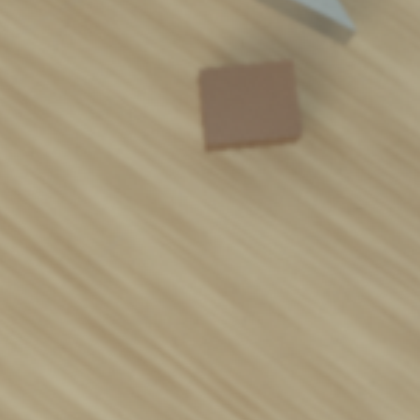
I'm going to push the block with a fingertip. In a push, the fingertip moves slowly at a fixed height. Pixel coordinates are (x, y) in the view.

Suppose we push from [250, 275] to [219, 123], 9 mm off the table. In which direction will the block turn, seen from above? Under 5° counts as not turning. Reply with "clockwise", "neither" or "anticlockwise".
clockwise

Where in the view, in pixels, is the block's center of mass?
[247, 107]

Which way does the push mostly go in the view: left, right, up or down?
up
